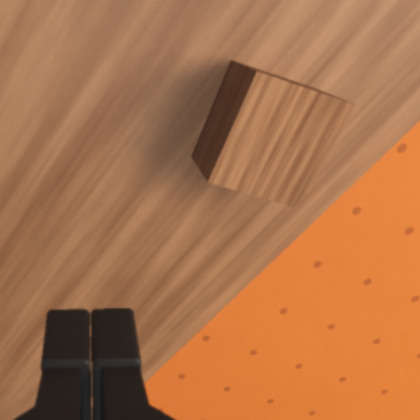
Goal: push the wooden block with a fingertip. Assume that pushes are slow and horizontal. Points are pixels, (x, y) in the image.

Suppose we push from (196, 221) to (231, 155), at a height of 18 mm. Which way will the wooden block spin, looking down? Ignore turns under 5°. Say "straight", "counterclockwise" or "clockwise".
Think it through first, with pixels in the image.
In the image, it goes mostly up.
The center of mass is at (264, 133).
The push's line passes left of the center of mass.
Pushing up, left of the center of mass, turns it clockwise.
Answer: clockwise
